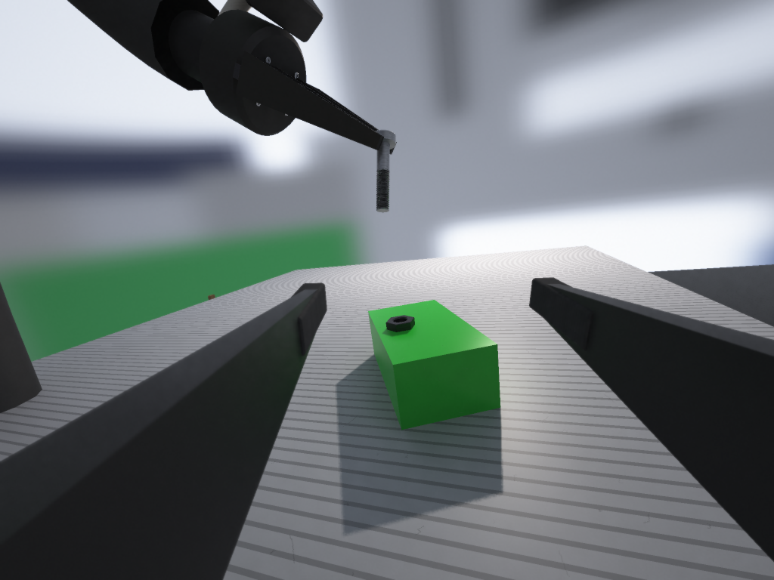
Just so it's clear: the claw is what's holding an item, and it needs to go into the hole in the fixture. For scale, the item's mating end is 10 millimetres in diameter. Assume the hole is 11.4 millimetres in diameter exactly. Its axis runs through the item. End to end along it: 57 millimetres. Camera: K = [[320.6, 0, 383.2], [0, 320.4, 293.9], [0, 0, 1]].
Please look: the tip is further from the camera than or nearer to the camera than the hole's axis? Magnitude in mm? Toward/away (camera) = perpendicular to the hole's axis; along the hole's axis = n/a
Can't tell exactly from this view: somewhere between 6.0 mm nearer and 6.0 mm further. I'd look again from closer, or from another side.

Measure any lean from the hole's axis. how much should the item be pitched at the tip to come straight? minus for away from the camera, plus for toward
-14°

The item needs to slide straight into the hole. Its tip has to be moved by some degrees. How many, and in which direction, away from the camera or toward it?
14 degrees, away from the camera.

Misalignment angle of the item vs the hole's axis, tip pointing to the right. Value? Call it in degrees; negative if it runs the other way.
-8

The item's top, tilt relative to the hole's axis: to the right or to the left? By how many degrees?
8 deg right

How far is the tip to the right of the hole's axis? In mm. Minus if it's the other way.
-3.0

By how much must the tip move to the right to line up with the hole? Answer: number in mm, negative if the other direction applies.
3.0

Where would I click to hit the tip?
(382, 210)

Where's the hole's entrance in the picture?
(400, 319)

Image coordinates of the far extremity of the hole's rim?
(399, 317)

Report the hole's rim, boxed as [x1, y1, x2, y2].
[393, 317, 407, 321]

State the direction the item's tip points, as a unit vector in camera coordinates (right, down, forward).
[-0.01, 1.00, -0.01]

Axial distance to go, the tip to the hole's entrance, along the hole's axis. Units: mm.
86.9 mm

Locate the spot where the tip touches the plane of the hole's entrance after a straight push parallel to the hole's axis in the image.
(396, 319)
